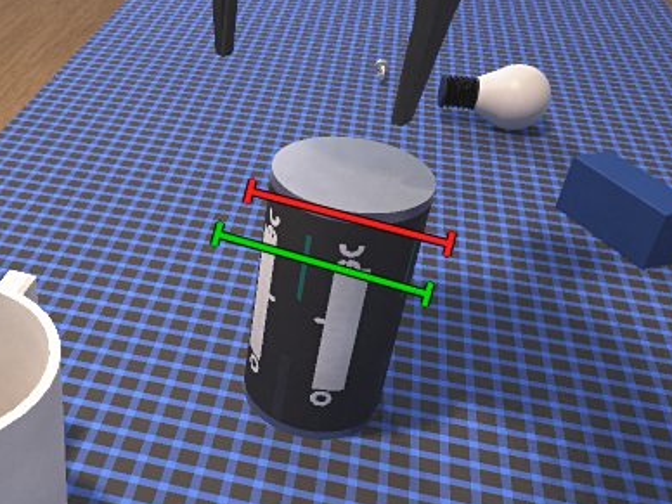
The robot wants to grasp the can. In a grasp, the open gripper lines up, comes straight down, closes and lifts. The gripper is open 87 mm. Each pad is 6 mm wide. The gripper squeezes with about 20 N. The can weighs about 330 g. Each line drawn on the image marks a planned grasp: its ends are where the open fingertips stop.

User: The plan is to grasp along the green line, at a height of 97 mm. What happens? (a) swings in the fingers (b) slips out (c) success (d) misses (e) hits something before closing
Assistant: b
